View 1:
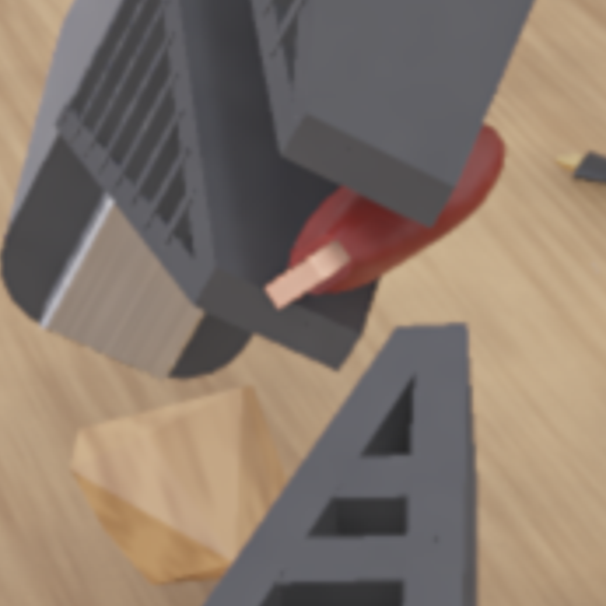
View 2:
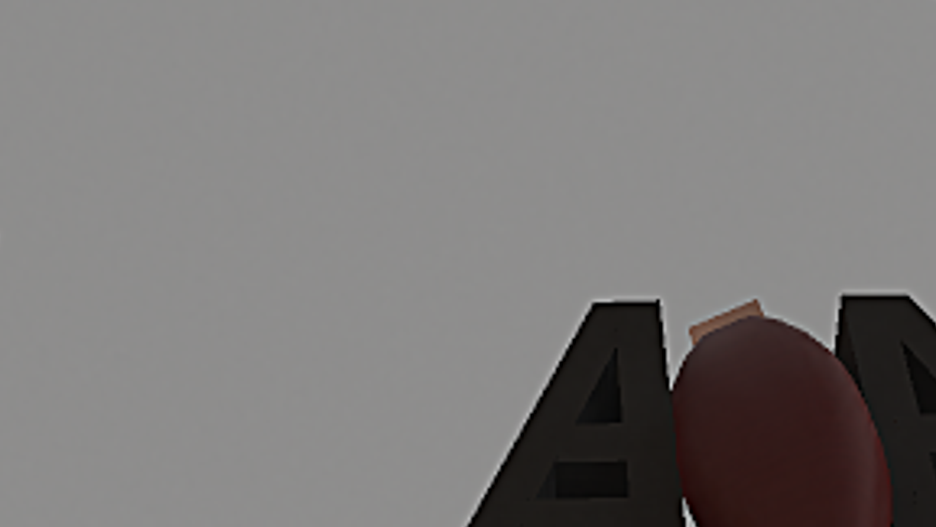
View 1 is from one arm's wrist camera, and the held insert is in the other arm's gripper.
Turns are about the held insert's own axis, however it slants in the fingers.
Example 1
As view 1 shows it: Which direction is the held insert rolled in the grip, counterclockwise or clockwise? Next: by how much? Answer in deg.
22° clockwise

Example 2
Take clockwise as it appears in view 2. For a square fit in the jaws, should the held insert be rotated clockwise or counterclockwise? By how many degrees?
22° clockwise

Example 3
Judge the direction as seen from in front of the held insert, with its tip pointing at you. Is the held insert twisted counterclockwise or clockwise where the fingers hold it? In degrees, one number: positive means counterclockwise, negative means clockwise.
-22
